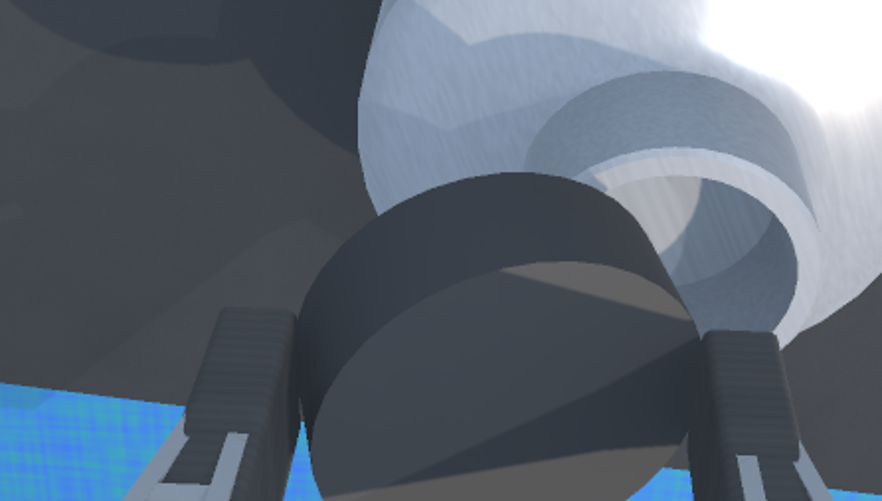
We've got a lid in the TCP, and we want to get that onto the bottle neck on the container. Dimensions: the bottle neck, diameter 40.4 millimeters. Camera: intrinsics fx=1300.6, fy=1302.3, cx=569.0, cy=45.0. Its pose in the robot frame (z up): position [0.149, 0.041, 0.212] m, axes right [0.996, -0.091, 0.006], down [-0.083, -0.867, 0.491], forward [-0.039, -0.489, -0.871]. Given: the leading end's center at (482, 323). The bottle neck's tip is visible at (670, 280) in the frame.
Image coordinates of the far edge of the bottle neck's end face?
(667, 390)

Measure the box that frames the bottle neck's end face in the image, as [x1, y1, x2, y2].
[521, 156, 818, 390]

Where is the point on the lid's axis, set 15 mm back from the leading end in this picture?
(513, 412)

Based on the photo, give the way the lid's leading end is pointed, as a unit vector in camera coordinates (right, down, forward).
[-0.29, -0.51, 0.81]

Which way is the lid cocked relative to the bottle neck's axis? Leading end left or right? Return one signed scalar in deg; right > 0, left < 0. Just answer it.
-16.4

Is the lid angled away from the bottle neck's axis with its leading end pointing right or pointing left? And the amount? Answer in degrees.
left, 16.4 degrees

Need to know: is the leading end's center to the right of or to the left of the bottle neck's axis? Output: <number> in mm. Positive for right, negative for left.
-23.9

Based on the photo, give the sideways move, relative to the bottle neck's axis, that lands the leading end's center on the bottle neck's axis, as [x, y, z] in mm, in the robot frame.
[23.7, -3.5, 0.0]

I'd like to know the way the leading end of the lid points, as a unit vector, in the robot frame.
[-0.28, 0.07, -0.96]

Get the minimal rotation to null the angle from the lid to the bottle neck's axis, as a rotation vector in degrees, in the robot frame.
[-4, -16, 0]

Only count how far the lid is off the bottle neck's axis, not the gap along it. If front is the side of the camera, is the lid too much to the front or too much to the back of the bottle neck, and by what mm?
Too much to the front, 1.7 mm.

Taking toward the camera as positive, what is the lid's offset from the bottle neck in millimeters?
1.7 mm

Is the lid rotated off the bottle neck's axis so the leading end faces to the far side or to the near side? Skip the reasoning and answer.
near side

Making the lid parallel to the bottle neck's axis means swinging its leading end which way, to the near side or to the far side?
far side

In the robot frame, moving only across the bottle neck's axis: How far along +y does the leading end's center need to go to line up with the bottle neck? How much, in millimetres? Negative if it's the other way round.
-3.5
